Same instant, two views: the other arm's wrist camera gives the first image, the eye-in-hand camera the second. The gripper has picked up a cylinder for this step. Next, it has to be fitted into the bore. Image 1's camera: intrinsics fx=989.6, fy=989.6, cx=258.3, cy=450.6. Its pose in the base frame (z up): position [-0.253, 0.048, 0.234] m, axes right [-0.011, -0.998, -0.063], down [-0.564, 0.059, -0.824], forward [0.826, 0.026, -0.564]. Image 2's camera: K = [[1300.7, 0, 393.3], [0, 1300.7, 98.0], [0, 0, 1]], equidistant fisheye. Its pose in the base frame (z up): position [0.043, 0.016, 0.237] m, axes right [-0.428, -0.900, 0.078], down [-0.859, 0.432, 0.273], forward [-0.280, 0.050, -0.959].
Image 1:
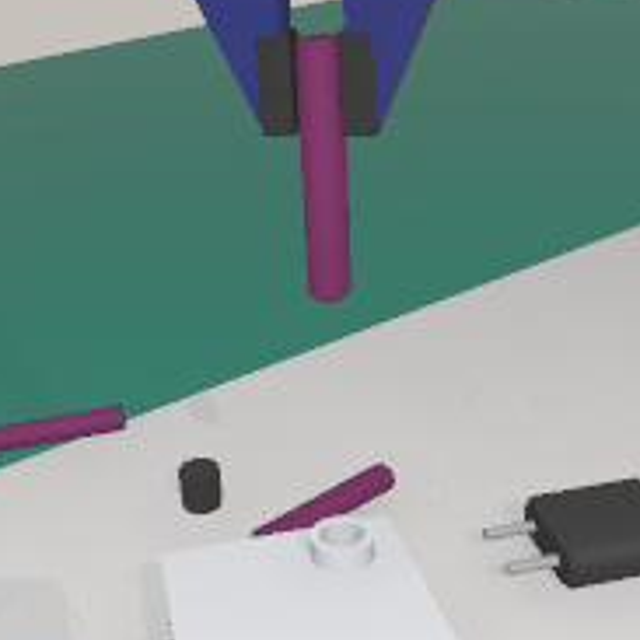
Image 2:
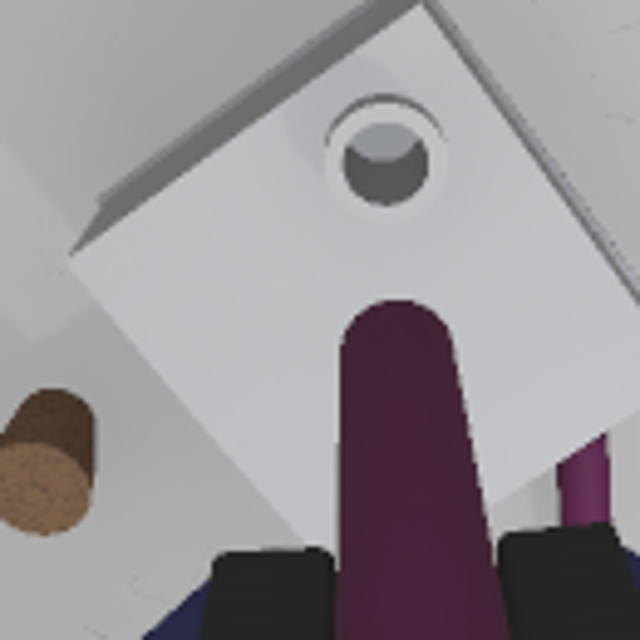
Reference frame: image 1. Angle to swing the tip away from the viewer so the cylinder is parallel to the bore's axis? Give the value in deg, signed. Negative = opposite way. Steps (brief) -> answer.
If it were straight, the cylinder would be seen about 69° from end-on
It's seen about 69° from end-on
Its tail end leans 69 - 69 = 0°
So: 0
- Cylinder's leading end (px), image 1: (329, 296)
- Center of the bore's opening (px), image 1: (341, 534)
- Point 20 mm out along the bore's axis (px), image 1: (339, 477)
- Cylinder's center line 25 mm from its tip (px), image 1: (325, 202)
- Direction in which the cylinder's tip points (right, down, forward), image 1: [0.08, 0.87, 0.49]
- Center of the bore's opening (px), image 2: (385, 164)
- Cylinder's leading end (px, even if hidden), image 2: (396, 347)
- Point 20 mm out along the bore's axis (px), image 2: (388, 200)
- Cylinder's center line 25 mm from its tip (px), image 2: (406, 462)
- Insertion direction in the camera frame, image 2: [-0.03, -0.21, 0.98]
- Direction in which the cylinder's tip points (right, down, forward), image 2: [-0.03, -0.21, 0.98]
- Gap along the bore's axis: 75.3 mm
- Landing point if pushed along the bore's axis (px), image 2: (382, 159)
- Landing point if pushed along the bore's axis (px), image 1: (341, 532)
